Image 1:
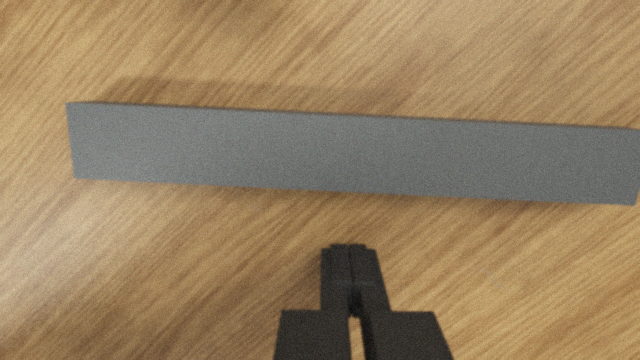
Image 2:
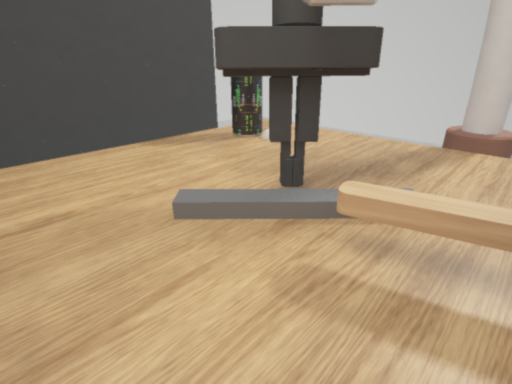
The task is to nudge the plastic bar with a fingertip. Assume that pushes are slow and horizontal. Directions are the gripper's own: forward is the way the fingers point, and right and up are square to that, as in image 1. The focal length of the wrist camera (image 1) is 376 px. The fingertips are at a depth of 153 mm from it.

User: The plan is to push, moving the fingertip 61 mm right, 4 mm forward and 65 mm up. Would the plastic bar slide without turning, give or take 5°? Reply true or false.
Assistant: false

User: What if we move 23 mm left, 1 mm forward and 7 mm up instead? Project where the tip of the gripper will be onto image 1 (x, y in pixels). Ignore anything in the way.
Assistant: (290, 242)
